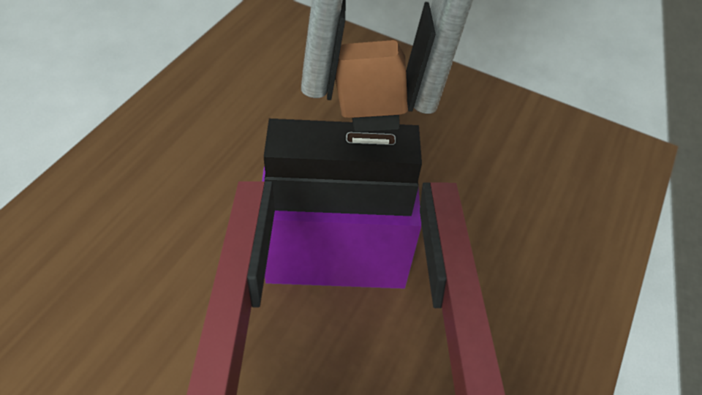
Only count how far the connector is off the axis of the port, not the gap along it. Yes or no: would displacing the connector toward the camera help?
Yes

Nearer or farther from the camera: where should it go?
nearer

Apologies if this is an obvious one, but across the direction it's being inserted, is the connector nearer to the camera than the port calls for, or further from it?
further

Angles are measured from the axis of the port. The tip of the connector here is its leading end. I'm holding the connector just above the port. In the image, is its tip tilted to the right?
Yes

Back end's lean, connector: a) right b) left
b

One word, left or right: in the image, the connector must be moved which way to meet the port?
left

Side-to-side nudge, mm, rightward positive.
-2 mm

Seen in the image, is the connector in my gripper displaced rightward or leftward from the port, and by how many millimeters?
Rightward, 2 mm
